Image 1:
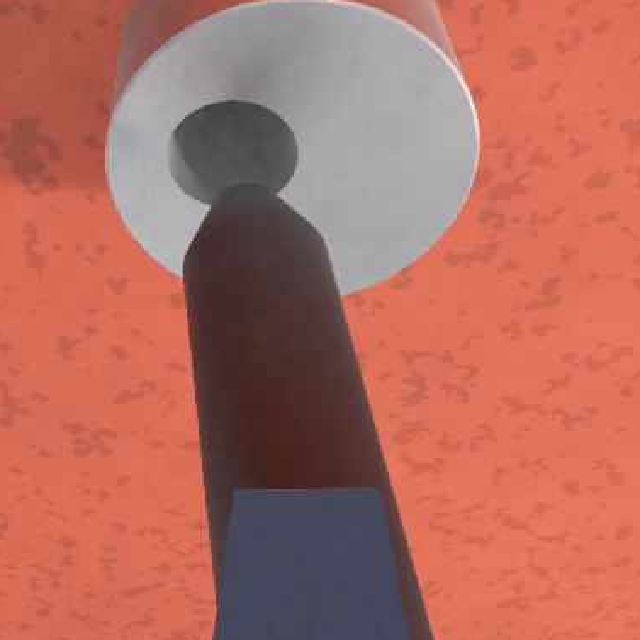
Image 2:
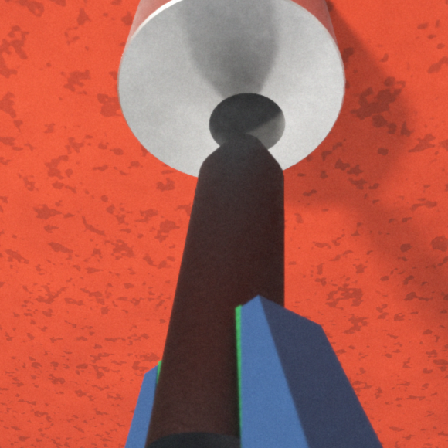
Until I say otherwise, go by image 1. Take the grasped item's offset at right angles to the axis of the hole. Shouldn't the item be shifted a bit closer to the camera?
Yes
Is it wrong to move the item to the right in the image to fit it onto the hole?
Yes
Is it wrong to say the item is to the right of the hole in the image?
No
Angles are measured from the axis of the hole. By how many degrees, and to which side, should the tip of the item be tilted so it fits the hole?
5.1° to the right
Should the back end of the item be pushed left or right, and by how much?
Left, 5.1°
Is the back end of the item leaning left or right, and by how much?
Right, 5.1°
